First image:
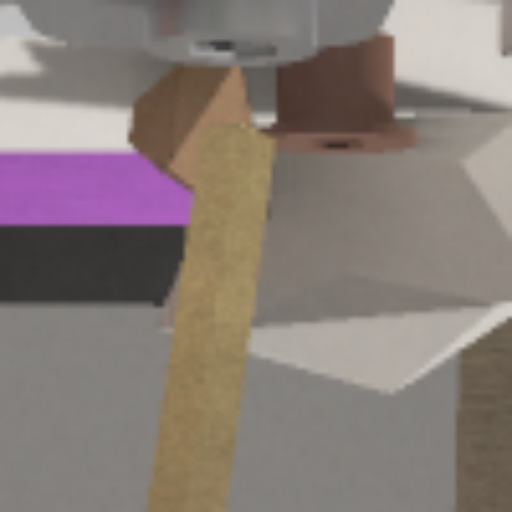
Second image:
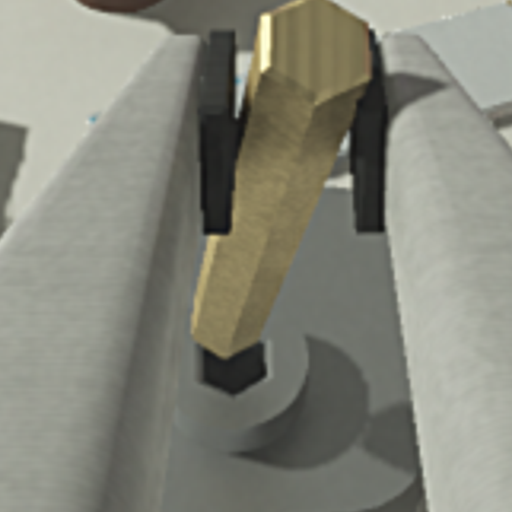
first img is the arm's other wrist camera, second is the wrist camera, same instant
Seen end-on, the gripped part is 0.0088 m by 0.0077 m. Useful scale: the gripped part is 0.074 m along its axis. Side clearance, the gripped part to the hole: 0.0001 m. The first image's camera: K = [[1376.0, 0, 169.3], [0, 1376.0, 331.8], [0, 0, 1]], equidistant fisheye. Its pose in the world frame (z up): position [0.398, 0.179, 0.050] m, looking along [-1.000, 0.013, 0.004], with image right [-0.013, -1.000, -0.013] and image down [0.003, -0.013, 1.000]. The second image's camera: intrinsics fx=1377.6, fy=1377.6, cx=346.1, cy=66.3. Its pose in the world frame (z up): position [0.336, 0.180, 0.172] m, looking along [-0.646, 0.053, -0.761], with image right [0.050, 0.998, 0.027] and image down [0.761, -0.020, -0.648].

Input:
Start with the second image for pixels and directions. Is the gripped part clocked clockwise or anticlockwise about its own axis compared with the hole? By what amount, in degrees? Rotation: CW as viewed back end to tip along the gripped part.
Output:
Clockwise, 3°

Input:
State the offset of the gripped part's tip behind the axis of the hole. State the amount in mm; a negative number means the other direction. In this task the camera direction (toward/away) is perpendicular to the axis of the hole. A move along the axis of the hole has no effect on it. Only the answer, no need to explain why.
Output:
-0.2

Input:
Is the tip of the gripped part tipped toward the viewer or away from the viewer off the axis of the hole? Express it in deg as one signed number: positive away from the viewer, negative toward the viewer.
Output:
15

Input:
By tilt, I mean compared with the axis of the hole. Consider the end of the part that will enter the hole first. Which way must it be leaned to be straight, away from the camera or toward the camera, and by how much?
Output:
Toward the camera, 15°

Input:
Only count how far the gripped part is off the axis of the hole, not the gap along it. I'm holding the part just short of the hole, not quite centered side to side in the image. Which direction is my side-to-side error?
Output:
Leftward.
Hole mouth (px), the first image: (232, 50)
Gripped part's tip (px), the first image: (237, 137)
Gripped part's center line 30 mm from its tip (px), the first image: (199, 414)
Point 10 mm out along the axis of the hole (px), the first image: (231, 142)
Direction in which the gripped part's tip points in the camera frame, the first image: [0.14, -0.96, 0.25]
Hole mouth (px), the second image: (233, 359)
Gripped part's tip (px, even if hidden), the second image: (225, 322)
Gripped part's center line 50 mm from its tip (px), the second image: (276, 168)
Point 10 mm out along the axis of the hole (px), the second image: (230, 318)
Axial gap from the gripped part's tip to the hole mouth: 9.5 mm
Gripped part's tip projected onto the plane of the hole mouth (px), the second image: (228, 361)
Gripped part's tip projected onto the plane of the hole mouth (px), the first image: (238, 49)
